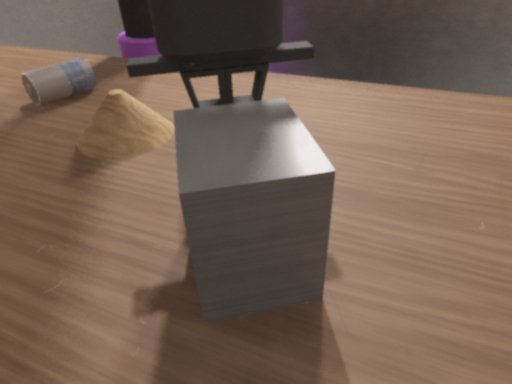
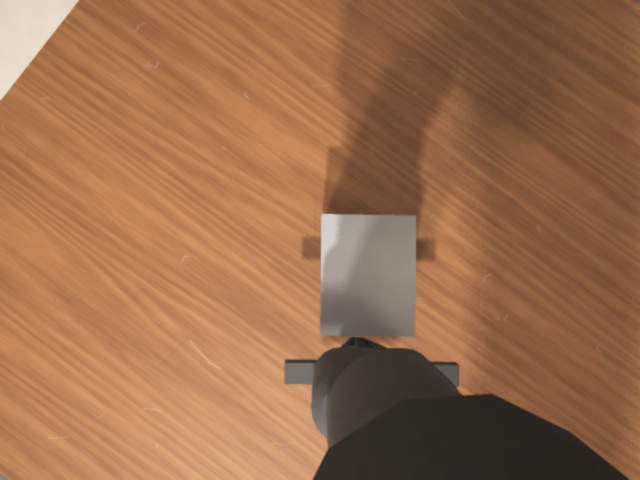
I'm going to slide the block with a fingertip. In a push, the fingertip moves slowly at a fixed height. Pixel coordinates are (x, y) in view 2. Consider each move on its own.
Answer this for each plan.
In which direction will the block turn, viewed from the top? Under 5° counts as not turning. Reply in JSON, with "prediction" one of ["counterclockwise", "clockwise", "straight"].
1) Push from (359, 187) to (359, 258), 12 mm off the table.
{"prediction": "straight"}
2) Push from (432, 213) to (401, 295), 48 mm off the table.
{"prediction": "clockwise"}
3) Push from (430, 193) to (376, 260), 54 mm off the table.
{"prediction": "straight"}
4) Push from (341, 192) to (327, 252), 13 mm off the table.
{"prediction": "counterclockwise"}
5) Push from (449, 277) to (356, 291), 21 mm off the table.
{"prediction": "clockwise"}
